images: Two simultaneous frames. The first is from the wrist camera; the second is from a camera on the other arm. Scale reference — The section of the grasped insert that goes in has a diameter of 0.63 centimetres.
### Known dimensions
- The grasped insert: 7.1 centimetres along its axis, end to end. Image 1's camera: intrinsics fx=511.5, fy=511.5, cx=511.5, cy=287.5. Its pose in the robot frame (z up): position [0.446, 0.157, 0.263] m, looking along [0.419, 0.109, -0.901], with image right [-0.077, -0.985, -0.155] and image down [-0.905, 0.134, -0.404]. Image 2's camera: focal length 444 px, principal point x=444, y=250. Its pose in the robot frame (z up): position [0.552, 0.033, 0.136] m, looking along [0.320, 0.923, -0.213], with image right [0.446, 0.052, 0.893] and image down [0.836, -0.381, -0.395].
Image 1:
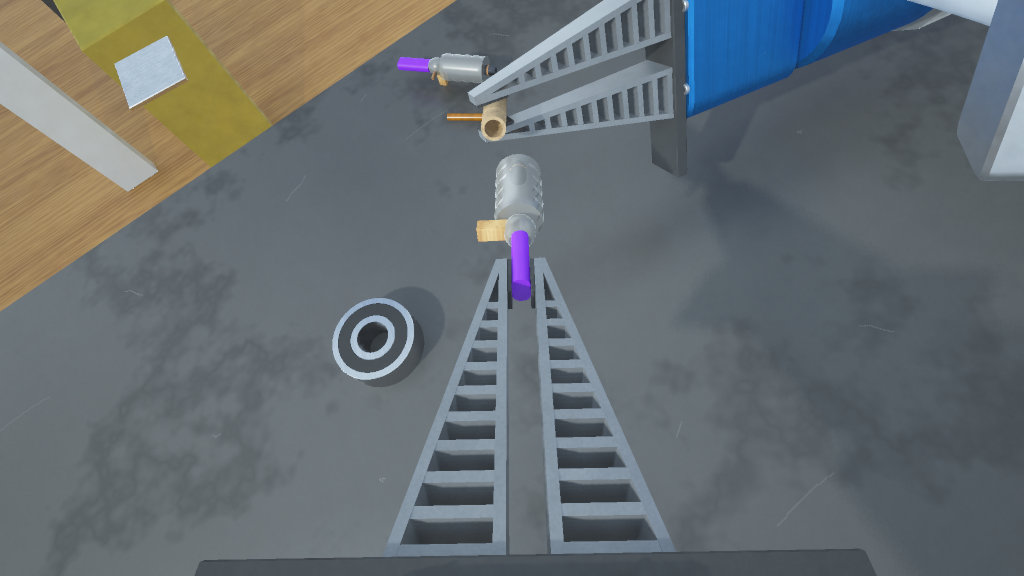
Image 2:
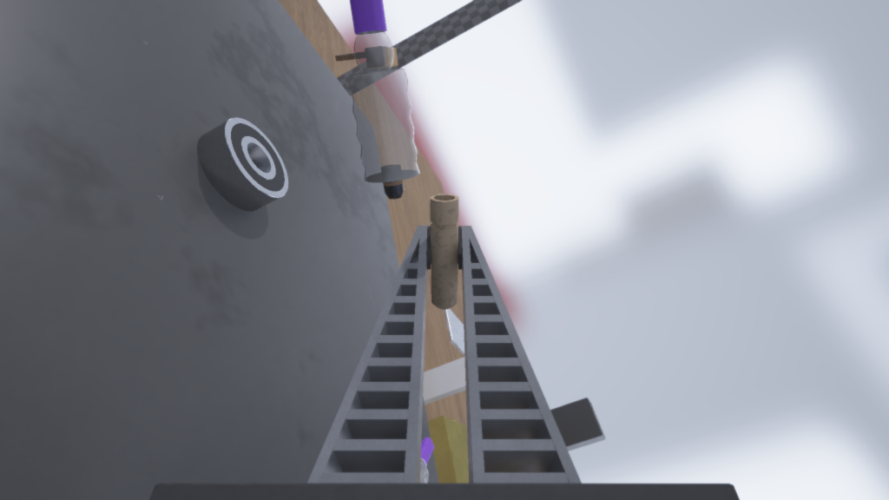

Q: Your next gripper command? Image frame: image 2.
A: Swing the grasped insert's back end 6° right, pivoting on its tip. Move the grasped insert 16.1 mm right and 5.3 mm farther from the camera. Then slide it straight in.
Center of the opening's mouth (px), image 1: x=493, y=128
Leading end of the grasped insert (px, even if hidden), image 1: x=517, y=164
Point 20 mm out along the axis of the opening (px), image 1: x=491, y=150
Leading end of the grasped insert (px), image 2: x=395, y=197
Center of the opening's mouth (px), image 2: x=444, y=197
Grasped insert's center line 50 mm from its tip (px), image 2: x=369, y=24
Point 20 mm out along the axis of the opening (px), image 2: x=444, y=136
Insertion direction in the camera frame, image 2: [0.00, 0.92, 0.38]
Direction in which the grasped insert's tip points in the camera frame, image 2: [0.10, 0.93, 0.36]
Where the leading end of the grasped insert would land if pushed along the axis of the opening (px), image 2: x=395, y=202
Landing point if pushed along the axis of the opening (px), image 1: x=517, y=162

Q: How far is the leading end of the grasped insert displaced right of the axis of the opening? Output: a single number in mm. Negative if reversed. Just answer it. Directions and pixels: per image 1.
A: 9.9

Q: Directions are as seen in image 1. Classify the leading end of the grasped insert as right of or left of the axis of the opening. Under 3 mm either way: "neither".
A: Right

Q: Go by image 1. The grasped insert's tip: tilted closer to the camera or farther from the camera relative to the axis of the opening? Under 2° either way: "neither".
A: Closer
